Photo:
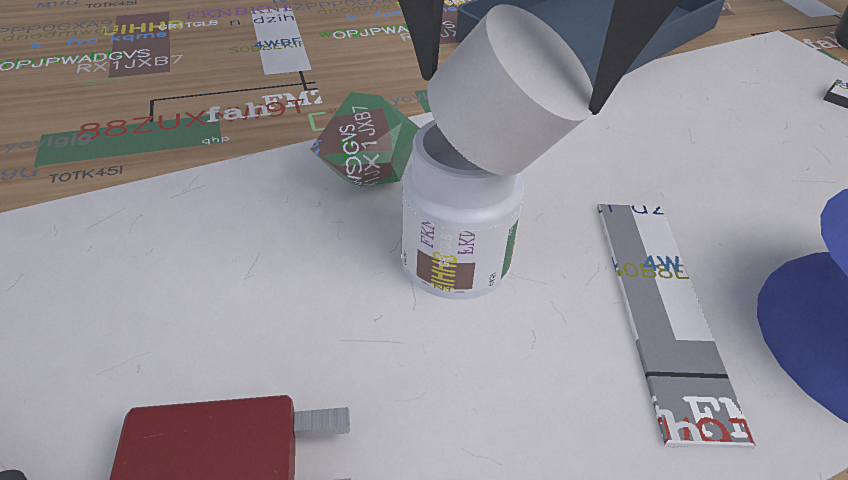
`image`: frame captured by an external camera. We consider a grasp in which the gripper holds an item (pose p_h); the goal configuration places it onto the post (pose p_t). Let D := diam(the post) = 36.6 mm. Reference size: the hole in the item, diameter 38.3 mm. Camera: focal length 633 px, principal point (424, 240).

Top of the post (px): (467, 143)
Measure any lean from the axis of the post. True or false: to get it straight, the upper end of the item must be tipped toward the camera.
False
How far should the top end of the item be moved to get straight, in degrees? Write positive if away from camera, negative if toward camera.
+7°
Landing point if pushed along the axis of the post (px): (476, 153)
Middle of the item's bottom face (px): (480, 120)
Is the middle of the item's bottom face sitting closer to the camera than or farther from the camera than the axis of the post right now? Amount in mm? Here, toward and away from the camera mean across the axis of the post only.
Closer, 5 mm
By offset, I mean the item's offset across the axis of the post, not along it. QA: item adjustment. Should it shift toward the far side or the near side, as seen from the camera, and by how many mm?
Far side, 5 mm
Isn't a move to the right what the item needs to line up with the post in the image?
No
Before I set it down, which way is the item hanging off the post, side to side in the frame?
Right
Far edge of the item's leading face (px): (487, 83)
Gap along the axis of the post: 12 mm
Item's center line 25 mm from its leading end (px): (534, 68)
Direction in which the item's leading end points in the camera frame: [-0.56, 0.47, 0.68]
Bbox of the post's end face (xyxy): [415, 114, 519, 175]
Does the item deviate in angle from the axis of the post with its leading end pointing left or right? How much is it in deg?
Left, 33°
